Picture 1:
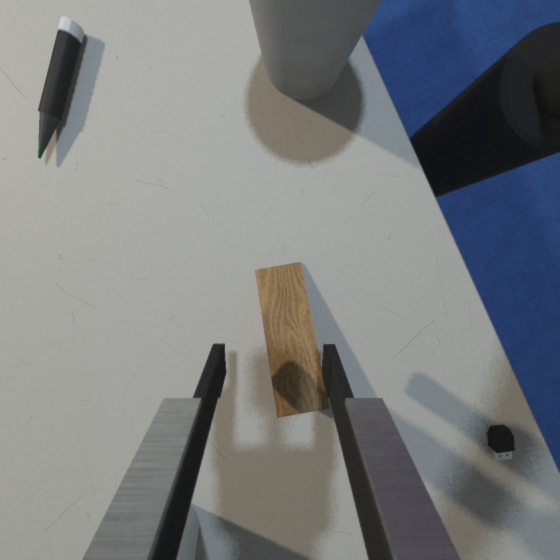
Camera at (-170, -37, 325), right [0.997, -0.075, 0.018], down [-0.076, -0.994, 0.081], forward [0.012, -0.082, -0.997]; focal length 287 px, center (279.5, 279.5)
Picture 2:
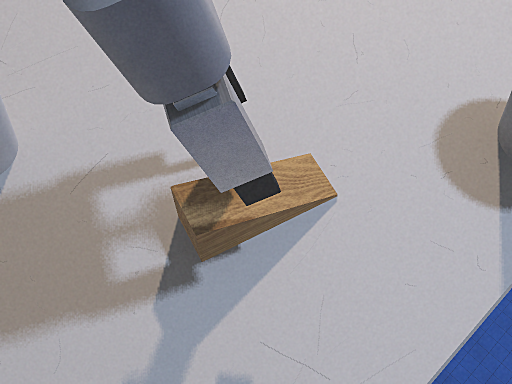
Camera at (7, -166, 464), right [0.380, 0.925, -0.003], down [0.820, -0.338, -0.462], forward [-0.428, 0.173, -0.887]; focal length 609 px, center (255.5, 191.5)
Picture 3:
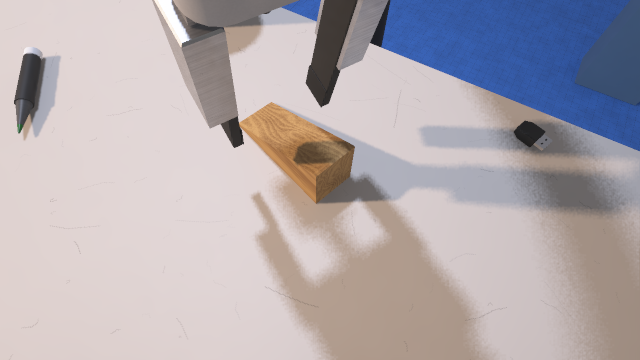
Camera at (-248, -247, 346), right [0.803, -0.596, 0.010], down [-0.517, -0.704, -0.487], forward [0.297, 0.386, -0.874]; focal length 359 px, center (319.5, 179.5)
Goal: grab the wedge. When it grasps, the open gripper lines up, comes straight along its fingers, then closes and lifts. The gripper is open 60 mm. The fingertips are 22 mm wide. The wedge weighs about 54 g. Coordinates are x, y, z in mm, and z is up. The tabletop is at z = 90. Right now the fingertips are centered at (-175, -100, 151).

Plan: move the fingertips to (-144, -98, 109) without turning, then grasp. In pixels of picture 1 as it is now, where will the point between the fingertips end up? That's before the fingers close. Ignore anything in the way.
(313, 333)

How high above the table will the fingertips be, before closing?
19 mm

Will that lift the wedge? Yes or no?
No

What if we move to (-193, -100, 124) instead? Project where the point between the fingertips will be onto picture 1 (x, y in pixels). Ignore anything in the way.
(248, 346)

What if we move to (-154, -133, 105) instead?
(303, 376)

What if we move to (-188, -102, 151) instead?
(253, 362)

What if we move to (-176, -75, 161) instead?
(269, 322)

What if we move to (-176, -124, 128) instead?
(275, 380)

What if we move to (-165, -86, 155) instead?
(288, 336)

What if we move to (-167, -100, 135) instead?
(285, 349)

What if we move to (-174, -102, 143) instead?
(275, 357)
